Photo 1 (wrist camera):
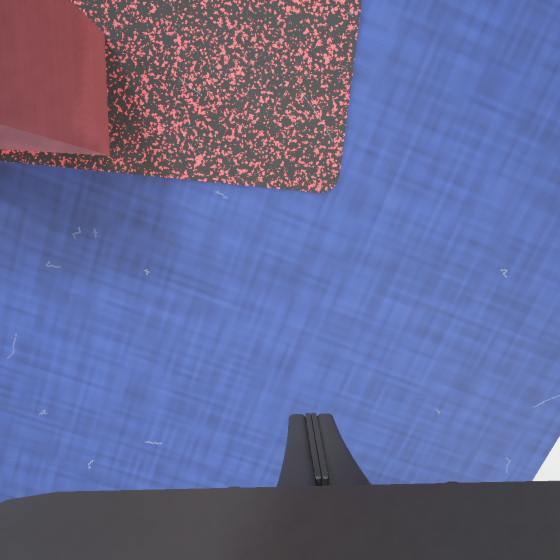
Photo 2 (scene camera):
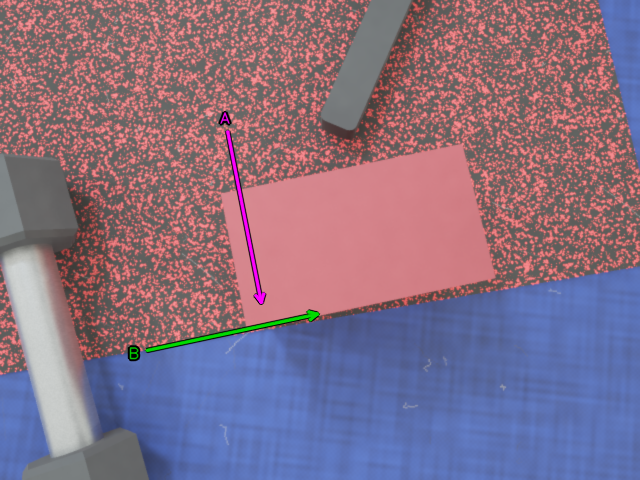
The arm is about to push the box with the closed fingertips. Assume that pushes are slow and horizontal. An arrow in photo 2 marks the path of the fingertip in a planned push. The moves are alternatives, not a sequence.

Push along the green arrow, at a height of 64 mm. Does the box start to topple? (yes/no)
no

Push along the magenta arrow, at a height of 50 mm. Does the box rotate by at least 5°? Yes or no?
Yes
